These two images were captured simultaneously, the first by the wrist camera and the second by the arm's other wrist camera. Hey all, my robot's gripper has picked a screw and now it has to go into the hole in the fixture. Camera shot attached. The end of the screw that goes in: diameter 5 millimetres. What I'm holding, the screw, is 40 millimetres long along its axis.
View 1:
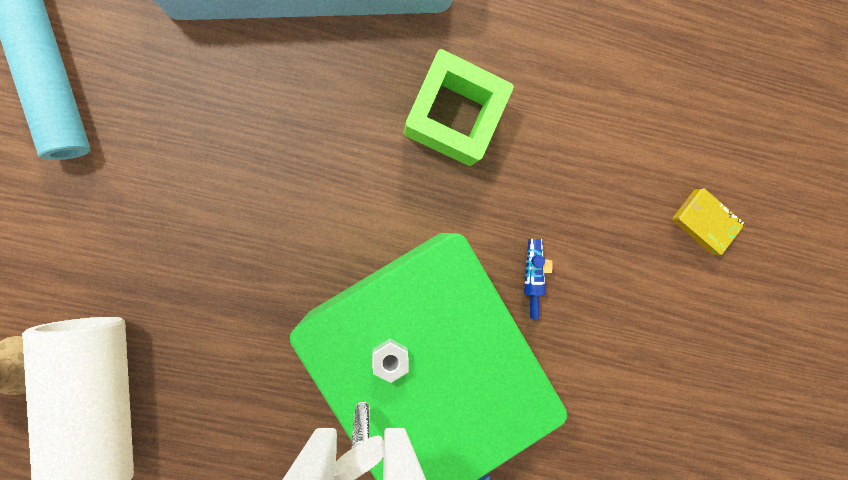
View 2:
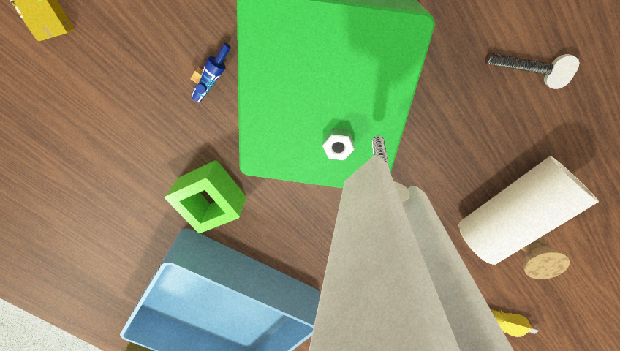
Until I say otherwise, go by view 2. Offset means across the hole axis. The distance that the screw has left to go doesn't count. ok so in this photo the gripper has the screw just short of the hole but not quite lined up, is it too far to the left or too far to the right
too far to the right

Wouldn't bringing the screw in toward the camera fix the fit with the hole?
No

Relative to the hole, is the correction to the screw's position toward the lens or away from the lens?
Away from the lens
